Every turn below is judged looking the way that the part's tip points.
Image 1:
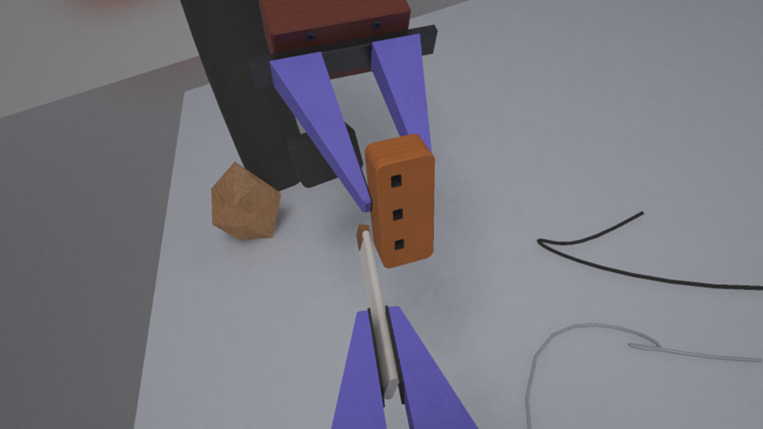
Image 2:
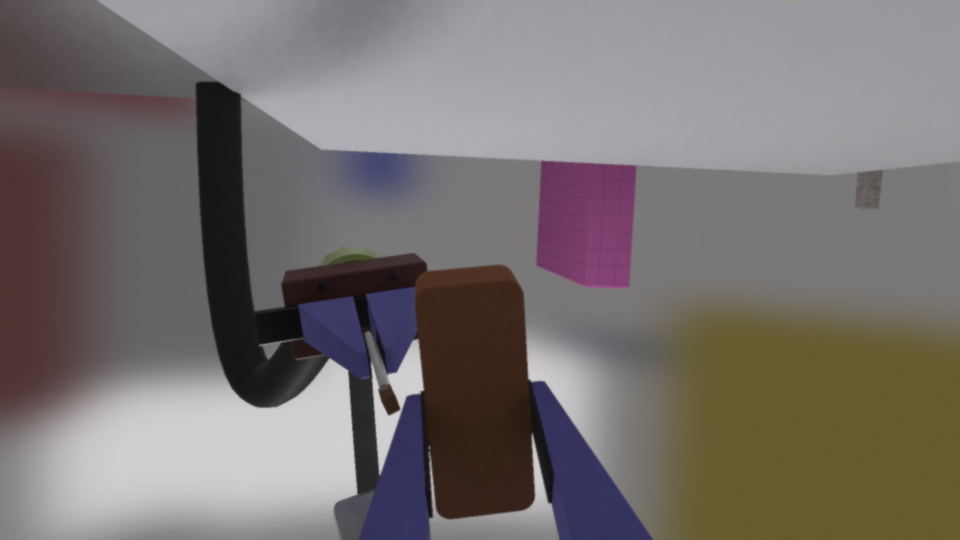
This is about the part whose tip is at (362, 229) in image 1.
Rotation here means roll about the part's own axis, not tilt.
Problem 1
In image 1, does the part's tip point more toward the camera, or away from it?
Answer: Away

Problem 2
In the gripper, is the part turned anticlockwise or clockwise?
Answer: Clockwise

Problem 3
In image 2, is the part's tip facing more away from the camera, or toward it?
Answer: Toward
